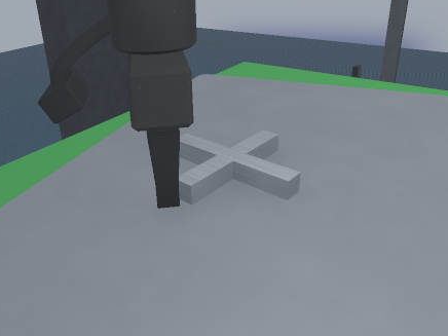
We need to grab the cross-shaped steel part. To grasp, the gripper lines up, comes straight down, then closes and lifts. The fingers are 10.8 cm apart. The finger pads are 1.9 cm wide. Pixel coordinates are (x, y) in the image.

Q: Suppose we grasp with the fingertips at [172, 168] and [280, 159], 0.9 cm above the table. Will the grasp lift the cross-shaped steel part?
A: Yes
